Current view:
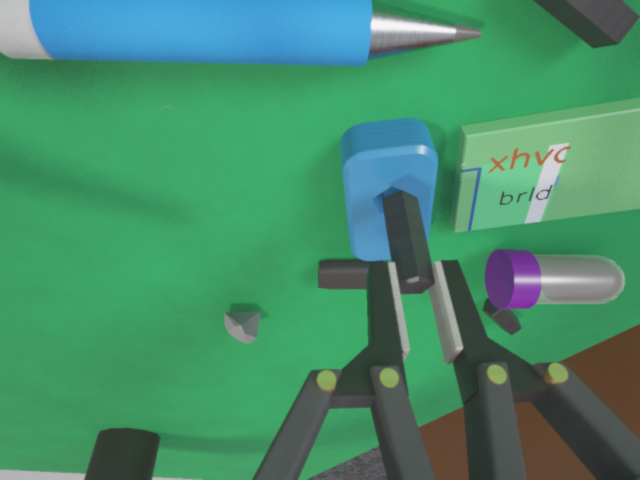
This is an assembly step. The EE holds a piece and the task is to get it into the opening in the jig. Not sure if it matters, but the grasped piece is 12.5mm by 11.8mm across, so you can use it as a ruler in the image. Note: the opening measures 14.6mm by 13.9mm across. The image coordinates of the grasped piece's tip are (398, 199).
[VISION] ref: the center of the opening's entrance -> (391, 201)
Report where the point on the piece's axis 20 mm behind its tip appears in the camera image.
(407, 249)
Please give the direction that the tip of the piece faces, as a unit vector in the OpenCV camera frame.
[-0.04, -0.85, 0.52]
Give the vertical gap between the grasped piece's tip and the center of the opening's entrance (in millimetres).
8.0 mm
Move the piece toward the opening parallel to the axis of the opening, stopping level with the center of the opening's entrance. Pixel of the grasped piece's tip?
(394, 184)
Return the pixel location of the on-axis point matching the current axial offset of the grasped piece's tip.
(394, 216)
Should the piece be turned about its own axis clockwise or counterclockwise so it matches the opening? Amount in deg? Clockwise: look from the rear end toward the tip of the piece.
Counterclockwise, 8°
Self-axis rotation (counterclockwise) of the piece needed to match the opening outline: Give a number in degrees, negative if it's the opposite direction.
8
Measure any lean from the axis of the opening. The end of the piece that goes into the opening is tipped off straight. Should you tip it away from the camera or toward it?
away
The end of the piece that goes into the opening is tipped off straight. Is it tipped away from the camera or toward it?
toward
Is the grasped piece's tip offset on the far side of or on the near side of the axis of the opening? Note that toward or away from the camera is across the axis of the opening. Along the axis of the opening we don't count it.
Near side
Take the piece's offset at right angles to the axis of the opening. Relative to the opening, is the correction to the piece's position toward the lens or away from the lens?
Away from the lens
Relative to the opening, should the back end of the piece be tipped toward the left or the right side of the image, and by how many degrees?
Toward the right side, 2 degrees
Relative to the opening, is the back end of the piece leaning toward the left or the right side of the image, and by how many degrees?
Toward the left side, 2 degrees
